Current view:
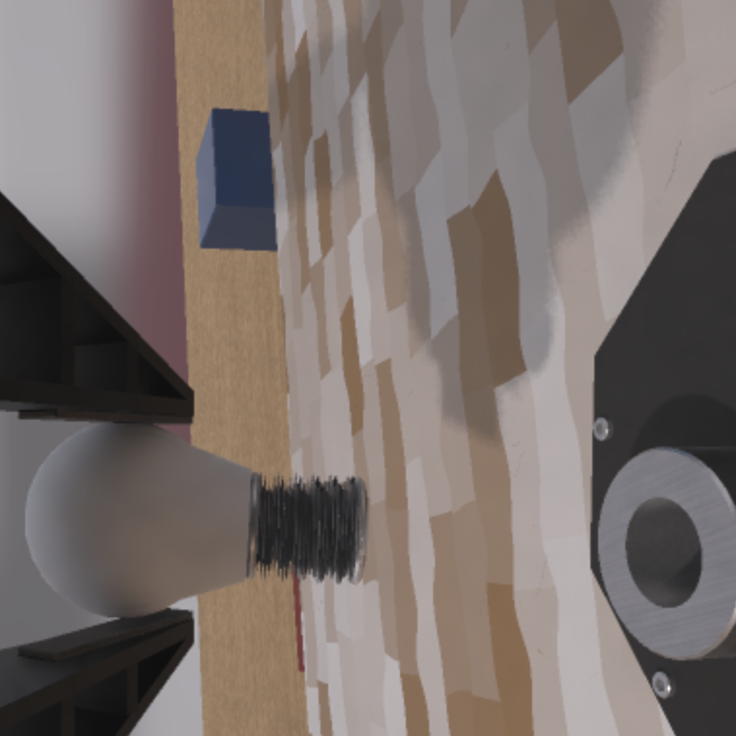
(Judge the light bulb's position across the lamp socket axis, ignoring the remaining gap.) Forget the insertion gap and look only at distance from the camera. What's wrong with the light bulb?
Too close to the camera.
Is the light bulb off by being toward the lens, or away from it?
Toward the lens, 0.6 mm.
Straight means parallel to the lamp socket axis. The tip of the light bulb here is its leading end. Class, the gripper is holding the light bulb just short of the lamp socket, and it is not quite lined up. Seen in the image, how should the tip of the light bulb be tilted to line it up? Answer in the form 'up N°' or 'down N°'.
up 5°
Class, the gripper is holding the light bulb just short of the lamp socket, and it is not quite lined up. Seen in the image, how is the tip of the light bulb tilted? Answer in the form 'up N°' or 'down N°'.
down 5°
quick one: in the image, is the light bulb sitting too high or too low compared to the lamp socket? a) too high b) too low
a
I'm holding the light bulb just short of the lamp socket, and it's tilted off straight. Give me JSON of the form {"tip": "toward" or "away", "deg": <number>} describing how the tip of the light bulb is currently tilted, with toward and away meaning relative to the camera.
{"tip": "toward", "deg": 12}
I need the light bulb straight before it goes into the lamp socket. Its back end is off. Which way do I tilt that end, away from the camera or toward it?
Toward the camera.
